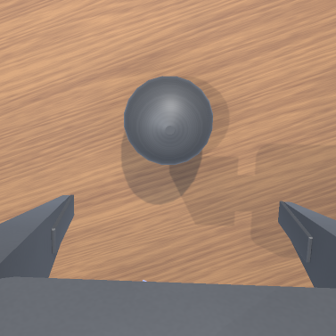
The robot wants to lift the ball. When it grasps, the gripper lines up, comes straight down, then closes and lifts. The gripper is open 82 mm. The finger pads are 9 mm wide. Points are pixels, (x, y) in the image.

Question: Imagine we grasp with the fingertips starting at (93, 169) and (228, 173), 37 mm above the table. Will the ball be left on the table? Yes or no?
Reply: Yes
